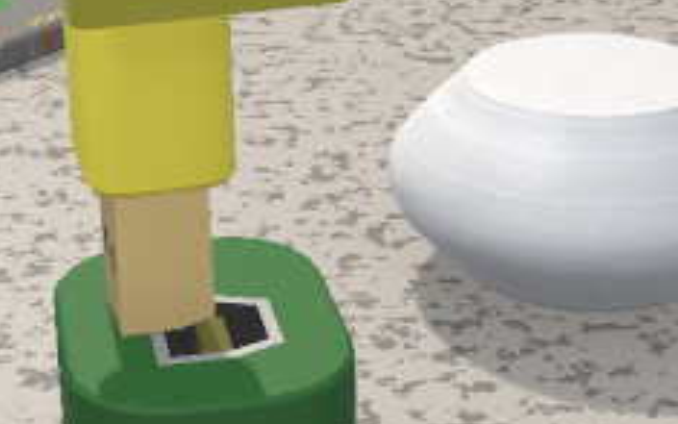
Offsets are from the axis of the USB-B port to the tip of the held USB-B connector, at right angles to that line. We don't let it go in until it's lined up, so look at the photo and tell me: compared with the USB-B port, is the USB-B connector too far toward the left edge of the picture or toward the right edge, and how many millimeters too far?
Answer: Toward the left edge, 3.9 mm

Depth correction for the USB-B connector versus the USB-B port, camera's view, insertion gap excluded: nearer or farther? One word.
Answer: nearer

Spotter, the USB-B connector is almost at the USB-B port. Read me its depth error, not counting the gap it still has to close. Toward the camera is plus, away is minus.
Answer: -2.6 mm

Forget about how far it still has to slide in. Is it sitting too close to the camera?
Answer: No
